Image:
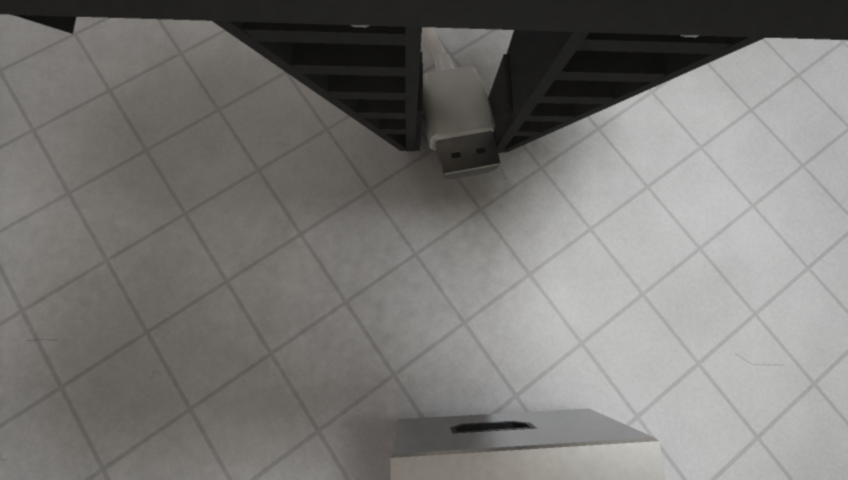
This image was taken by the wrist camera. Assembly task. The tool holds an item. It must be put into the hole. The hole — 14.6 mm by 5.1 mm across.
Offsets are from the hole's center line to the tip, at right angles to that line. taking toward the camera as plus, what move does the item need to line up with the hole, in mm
+4.3 mm
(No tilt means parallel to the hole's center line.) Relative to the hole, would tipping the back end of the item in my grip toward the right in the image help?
Yes
